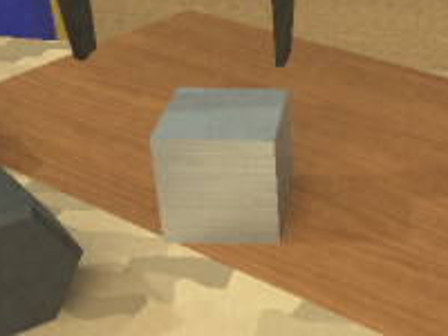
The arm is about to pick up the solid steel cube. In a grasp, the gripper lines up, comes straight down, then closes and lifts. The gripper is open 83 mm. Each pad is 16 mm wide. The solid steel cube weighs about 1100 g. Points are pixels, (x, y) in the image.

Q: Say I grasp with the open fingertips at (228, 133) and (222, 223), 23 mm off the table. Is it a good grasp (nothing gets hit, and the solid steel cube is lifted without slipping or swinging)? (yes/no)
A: yes
